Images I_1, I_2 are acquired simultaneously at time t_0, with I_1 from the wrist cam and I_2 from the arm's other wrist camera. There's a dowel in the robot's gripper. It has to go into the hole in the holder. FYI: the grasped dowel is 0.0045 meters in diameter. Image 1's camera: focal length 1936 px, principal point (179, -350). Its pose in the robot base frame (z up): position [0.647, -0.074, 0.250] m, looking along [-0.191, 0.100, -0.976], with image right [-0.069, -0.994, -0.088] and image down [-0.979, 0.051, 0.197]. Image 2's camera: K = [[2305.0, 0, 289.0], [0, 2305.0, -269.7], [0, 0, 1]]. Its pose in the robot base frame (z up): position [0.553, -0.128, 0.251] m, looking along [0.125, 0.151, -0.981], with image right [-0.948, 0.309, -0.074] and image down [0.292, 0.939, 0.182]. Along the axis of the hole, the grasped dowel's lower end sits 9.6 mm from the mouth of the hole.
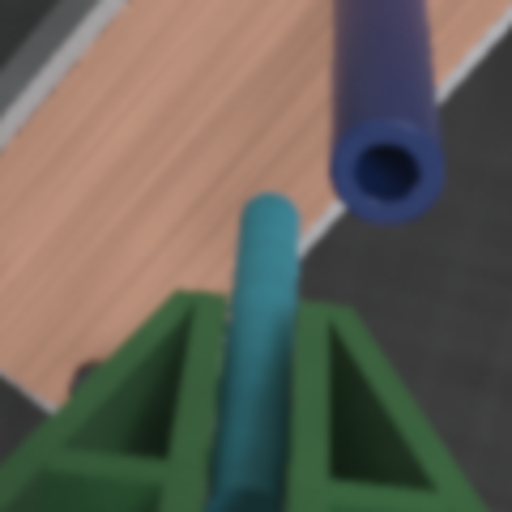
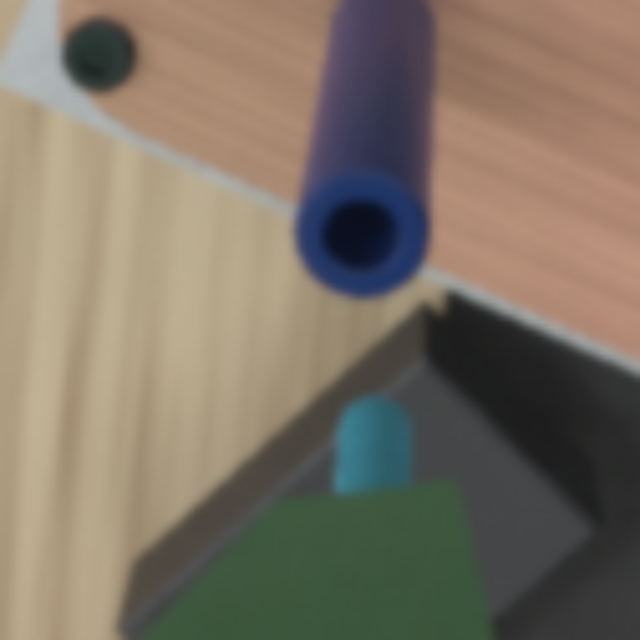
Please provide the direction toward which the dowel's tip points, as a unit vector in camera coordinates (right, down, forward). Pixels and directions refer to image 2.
[0.05, -0.18, 0.98]
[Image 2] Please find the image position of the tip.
(375, 430)
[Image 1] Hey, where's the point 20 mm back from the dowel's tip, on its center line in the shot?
(256, 379)
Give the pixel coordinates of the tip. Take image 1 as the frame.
(270, 219)
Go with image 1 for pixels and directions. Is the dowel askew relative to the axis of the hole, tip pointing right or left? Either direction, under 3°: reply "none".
none
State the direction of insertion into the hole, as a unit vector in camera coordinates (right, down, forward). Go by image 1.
[0.09, -0.20, 0.98]
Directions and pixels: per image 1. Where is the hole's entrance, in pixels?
(386, 174)
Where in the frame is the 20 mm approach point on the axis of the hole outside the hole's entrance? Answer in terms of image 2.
(346, 376)
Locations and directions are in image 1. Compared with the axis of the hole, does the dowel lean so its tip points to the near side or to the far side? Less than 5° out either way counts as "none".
none
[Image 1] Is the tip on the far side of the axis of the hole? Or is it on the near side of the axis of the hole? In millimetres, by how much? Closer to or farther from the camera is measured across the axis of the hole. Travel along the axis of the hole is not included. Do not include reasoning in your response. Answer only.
near side, 0.7 mm
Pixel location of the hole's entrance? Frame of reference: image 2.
(361, 237)
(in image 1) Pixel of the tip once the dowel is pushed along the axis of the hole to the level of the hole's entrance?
(275, 160)
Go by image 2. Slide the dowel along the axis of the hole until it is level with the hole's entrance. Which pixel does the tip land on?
(380, 360)
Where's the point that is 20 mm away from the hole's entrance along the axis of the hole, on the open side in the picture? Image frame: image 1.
(391, 310)
